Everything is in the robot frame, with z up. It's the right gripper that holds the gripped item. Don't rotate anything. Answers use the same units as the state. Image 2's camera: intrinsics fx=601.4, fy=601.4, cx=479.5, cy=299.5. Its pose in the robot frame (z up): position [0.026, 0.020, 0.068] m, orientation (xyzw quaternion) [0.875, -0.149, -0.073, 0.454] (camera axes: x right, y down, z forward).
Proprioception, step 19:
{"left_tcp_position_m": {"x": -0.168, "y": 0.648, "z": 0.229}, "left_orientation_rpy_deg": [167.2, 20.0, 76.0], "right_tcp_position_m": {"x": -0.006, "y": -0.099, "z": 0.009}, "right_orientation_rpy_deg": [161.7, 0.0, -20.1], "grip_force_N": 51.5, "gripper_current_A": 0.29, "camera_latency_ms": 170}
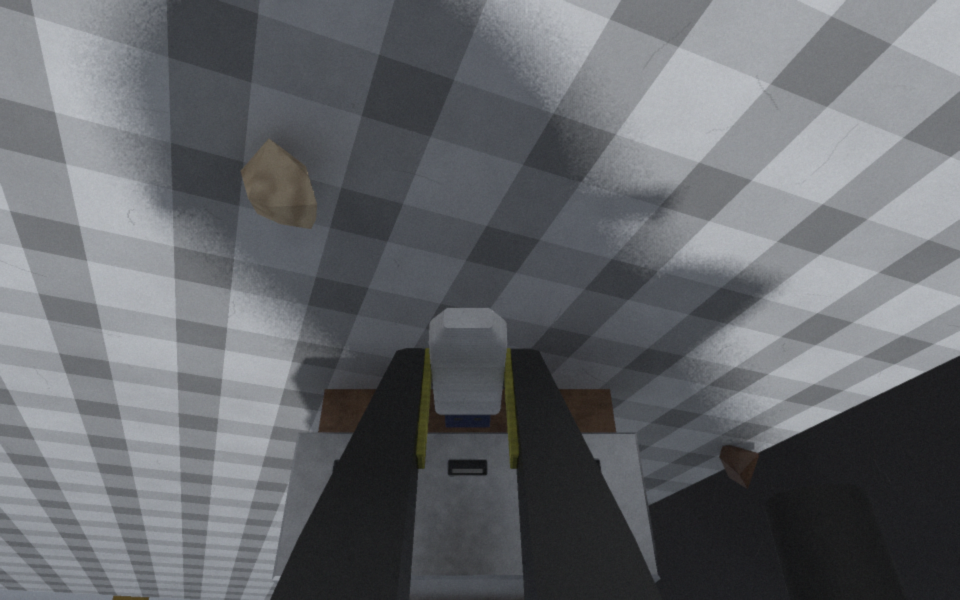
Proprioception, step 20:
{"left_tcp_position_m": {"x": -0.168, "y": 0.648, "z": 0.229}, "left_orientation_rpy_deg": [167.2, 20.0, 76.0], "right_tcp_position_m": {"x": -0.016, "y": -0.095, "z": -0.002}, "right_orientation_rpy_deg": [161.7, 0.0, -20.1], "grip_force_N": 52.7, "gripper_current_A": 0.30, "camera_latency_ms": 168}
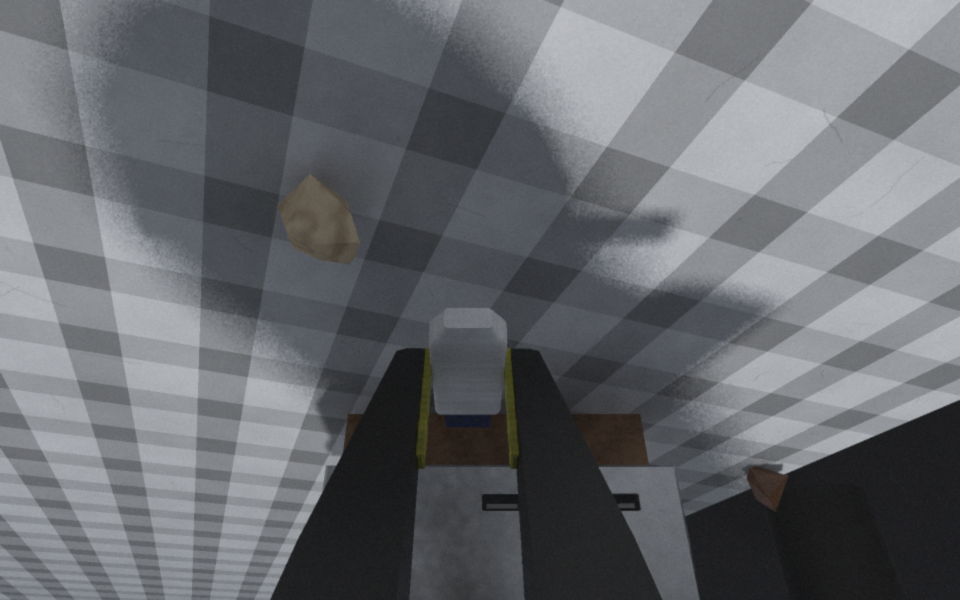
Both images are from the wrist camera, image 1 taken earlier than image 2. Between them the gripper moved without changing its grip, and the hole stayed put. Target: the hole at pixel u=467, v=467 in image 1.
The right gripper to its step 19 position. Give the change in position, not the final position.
{"x": 0.010, "y": -0.004, "z": 0.011}
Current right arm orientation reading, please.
[161.7, 0.0, -20.1]
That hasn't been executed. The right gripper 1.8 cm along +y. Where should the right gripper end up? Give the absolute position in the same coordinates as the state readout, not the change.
{"x": -0.016, "y": -0.077, "z": -0.002}
